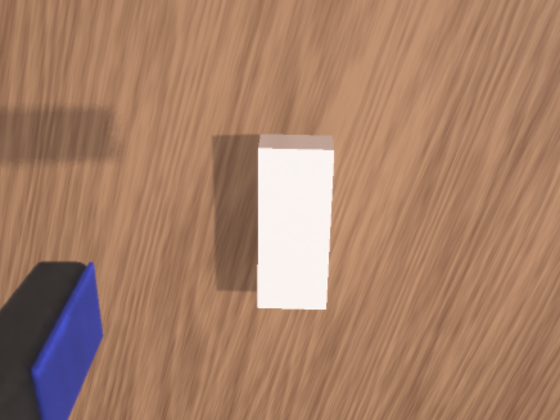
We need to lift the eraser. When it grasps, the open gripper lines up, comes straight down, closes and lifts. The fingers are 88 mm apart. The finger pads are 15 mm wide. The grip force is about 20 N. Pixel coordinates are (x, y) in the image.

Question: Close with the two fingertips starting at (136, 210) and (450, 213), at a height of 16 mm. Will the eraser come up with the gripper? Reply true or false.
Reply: false
